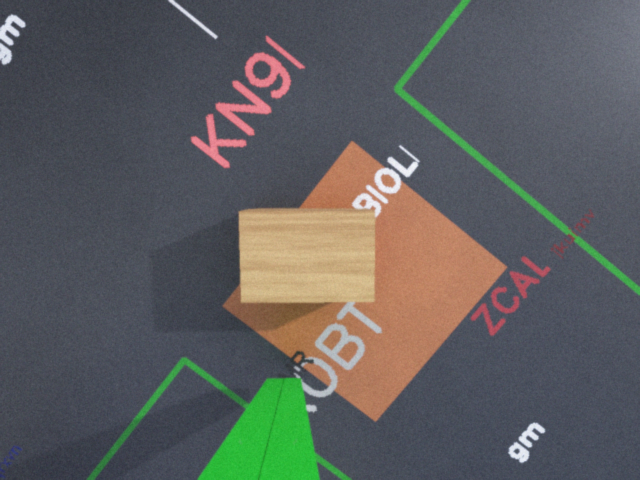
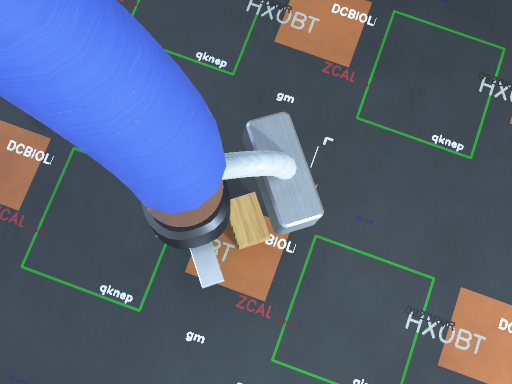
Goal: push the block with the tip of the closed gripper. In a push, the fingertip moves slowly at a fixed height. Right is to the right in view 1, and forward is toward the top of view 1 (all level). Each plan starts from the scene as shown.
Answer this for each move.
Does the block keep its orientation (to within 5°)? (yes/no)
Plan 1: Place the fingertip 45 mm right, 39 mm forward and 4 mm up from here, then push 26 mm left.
yes
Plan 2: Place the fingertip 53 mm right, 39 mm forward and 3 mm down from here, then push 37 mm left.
yes
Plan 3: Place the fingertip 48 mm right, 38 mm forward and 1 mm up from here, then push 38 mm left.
yes
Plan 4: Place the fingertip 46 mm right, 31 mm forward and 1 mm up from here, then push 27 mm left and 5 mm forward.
yes
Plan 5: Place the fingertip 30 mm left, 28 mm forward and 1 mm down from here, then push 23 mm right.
no
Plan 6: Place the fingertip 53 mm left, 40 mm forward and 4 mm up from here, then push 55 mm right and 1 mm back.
yes
